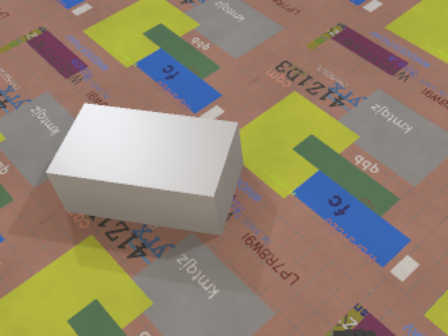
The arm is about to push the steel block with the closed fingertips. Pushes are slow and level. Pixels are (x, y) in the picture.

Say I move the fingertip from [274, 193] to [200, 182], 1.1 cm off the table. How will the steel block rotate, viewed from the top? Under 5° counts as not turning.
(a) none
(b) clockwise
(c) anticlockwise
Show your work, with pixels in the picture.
In the picture, it goes mostly left.
The center of mass is at [151, 167]. Projected to the push's height, it's at [154, 176].
The push's line passes through the center of mass.
Pushing left, through the center of mass, slides it with almost no turn.
Answer: a
